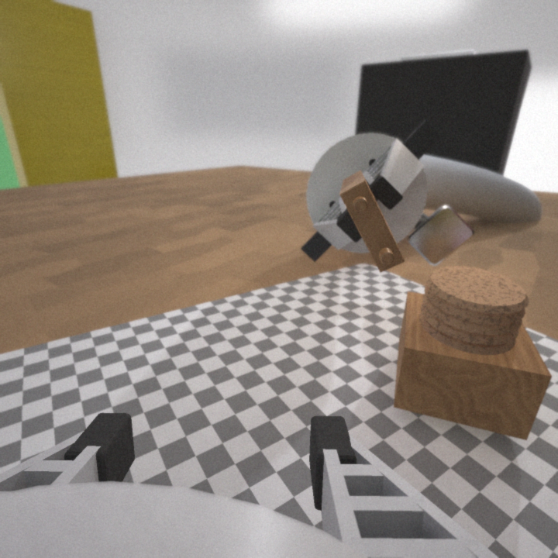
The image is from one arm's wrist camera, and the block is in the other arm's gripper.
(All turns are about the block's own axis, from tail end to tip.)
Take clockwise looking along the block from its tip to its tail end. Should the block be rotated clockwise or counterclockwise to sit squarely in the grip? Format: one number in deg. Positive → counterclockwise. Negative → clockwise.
18
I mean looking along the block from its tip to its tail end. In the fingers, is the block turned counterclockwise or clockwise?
clockwise
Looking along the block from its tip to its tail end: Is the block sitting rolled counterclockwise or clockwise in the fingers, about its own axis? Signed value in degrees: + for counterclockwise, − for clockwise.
-18
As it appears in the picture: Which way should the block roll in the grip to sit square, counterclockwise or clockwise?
counterclockwise
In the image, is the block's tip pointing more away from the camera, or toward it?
toward
